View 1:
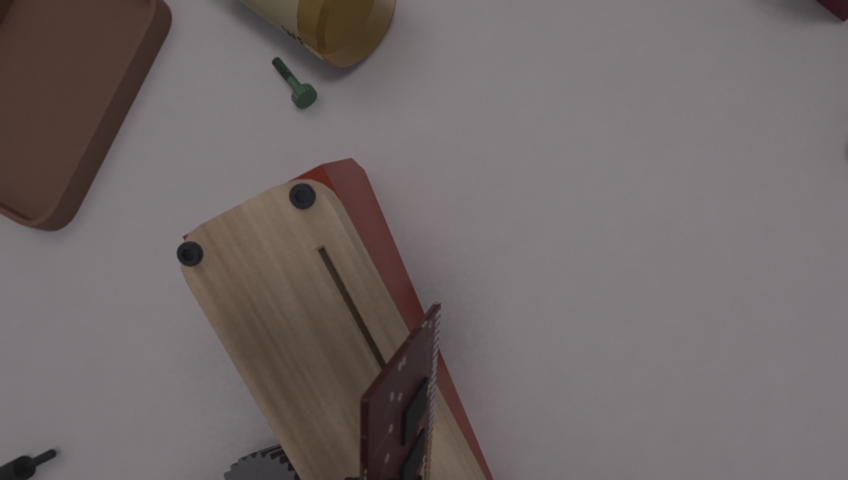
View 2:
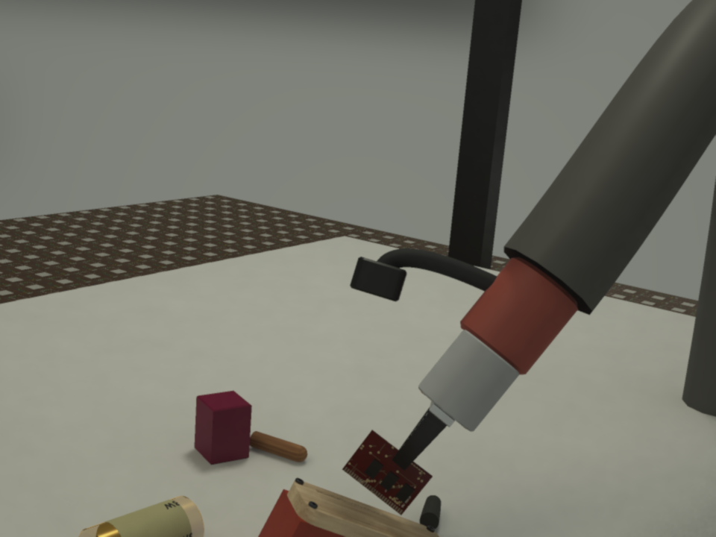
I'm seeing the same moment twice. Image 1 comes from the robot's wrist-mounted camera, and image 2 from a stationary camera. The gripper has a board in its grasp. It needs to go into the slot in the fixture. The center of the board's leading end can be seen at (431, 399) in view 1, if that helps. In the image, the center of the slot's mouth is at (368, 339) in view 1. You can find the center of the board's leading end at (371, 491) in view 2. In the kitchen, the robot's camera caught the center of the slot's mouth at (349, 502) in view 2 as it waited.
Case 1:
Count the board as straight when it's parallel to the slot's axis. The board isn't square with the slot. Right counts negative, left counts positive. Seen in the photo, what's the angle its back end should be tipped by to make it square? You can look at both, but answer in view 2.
8°
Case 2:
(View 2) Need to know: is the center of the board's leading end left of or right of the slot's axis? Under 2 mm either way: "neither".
Right
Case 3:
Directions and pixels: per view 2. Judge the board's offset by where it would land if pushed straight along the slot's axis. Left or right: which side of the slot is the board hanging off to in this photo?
right
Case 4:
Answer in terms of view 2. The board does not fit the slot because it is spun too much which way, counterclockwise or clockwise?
clockwise
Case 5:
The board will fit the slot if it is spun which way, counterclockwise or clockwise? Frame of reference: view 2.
counterclockwise
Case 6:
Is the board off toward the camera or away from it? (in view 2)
away
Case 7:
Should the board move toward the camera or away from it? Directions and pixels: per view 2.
toward
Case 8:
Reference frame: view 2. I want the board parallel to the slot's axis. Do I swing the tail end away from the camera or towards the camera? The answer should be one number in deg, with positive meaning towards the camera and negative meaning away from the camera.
-16
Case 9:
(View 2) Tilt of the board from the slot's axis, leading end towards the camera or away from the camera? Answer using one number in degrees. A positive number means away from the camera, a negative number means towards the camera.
16
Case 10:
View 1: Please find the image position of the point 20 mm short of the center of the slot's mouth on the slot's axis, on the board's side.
(354, 371)
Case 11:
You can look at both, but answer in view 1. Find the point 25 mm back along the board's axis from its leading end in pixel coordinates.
(394, 466)
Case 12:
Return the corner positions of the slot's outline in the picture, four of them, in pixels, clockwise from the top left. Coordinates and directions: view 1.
(317, 252), (323, 248), (416, 422), (410, 425)
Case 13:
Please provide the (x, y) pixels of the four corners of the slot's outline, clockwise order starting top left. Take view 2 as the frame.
(317, 490), (379, 512), (380, 514), (317, 491)
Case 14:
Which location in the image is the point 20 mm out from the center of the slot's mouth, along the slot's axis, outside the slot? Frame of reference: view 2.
(362, 477)
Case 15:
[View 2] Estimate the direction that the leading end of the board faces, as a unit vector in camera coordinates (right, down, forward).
[-0.53, 0.77, 0.36]
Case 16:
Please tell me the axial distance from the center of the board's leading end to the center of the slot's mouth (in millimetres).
9 mm
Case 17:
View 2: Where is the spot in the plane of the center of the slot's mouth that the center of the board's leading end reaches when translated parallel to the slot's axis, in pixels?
(365, 503)
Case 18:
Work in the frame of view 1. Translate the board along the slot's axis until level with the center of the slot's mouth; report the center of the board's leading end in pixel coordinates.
(433, 382)
